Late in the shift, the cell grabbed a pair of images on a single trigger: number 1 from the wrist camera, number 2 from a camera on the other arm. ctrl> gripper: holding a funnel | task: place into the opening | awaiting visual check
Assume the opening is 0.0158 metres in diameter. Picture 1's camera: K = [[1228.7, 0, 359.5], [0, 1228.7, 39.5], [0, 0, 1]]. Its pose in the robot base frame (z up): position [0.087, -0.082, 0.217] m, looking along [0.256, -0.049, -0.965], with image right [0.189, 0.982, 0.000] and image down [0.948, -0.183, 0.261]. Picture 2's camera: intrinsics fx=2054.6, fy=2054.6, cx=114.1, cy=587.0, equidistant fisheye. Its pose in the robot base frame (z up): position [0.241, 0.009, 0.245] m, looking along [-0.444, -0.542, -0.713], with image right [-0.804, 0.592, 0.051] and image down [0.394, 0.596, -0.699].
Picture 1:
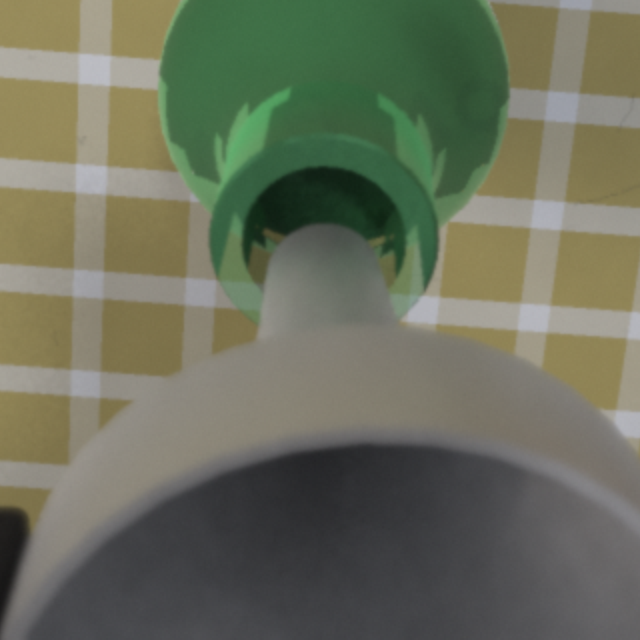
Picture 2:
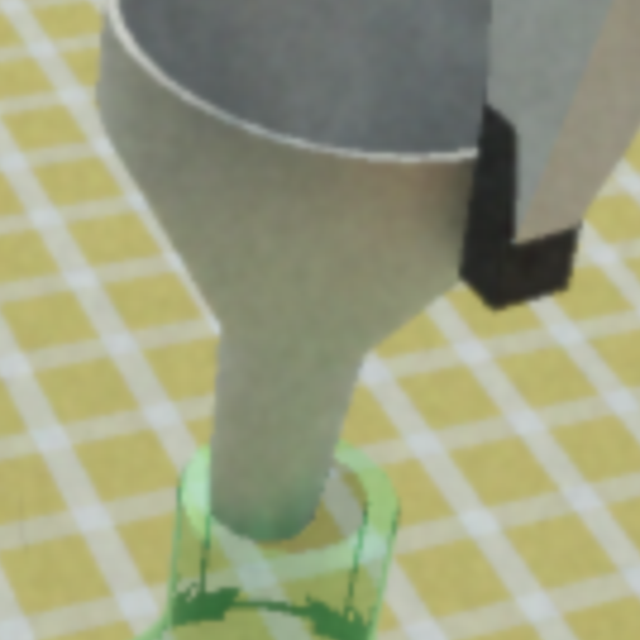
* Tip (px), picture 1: [323, 276]
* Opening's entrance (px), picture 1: [324, 243]
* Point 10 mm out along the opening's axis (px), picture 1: [320, 291]
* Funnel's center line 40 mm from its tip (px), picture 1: [347, 553]
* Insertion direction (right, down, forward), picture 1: [0.00, -0.26, 0.97]
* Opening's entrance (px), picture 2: [289, 496]
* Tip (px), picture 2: [262, 500]
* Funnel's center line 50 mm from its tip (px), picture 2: [342, 77]
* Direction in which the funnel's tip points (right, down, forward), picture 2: [-0.08, 0.65, 0.75]
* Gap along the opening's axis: 1 mm
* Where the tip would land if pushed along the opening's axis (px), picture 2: [261, 504]
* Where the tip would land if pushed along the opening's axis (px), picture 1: [323, 273]
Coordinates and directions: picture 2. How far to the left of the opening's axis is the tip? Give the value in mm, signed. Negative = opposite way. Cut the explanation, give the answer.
3
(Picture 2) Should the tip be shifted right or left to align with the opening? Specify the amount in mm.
Right, 3 mm
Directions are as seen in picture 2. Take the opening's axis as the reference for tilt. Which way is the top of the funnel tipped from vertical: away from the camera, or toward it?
toward
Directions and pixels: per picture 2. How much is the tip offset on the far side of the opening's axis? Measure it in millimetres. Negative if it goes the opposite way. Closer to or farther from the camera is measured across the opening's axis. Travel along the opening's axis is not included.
-2
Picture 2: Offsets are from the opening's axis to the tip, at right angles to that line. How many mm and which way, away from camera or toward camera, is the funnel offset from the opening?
2 mm toward the camera.
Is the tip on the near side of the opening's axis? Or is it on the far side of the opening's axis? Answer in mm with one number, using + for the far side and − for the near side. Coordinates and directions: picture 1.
3
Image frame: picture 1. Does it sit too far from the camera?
Yes.
